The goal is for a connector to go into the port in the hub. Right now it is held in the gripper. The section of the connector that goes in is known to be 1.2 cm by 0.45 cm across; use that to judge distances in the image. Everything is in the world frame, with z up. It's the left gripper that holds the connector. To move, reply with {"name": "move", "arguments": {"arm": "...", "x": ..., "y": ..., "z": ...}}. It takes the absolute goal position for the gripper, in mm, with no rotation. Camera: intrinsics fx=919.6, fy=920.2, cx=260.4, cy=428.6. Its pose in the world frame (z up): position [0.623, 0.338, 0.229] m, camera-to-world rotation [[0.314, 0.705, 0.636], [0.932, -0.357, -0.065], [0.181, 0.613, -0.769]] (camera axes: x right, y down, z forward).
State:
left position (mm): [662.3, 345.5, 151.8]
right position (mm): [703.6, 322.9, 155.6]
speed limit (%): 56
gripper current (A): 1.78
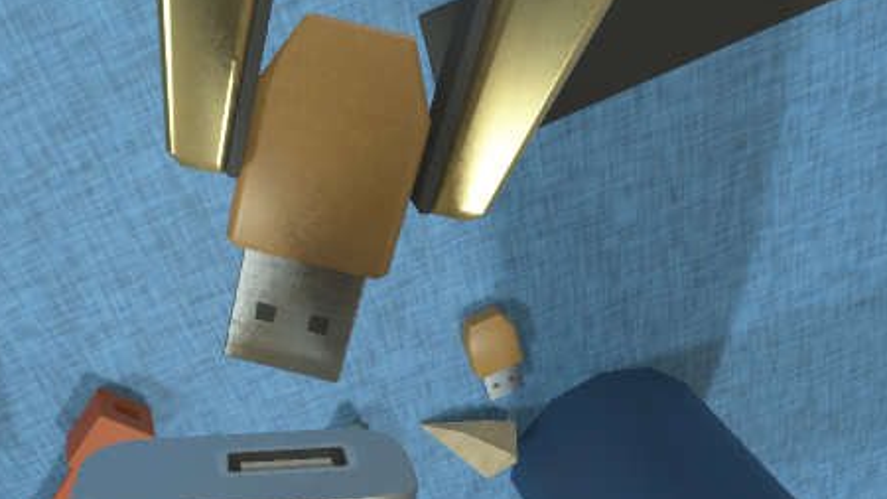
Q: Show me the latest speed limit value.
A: 56%
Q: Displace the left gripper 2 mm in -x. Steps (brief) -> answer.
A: Now at [662.3, 345.5, 151.8]
Move by [-2.0, 0.0, 0.0]
x: 662.3 - 2.0 = 660.3
y: 345.5 + 0.0 = 345.5
z: 151.8 + 0.0 = 151.8
So: {"name": "move", "arguments": {"arm": "left", "x": 660.3, "y": 345.5, "z": 151.8}}
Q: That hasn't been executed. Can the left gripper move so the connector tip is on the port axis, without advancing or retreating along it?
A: {"name": "move", "arguments": {"arm": "left", "x": 661.6, "y": 345.4, "z": 153.8}}
